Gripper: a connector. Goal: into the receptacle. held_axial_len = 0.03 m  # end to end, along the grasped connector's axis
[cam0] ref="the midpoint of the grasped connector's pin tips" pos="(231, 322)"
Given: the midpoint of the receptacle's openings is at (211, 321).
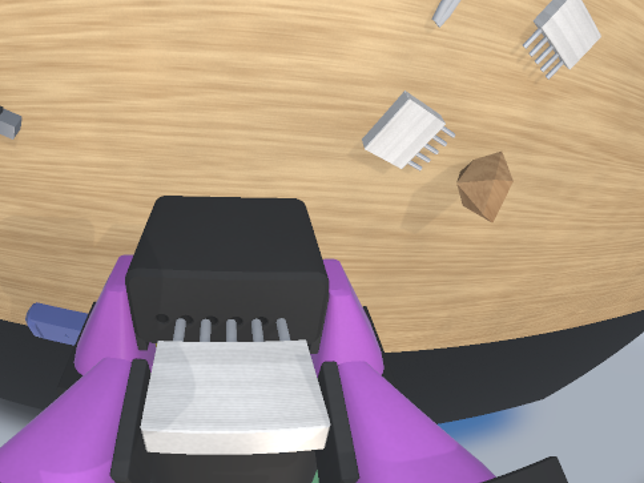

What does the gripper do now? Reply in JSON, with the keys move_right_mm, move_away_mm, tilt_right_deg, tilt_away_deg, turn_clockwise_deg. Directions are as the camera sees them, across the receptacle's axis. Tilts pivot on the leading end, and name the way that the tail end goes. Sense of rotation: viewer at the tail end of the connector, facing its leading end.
{"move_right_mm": -4.0, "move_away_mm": 0.5, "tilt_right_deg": -1, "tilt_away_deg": 8, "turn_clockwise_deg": 0}
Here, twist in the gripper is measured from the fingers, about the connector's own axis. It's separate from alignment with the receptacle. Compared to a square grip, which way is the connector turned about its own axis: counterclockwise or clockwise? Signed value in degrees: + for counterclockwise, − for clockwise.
0
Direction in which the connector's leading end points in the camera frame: [-0.07, -0.26, 0.96]
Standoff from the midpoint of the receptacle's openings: 1 mm
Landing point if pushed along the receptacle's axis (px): (231, 320)
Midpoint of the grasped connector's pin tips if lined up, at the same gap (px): (211, 323)
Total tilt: 8°
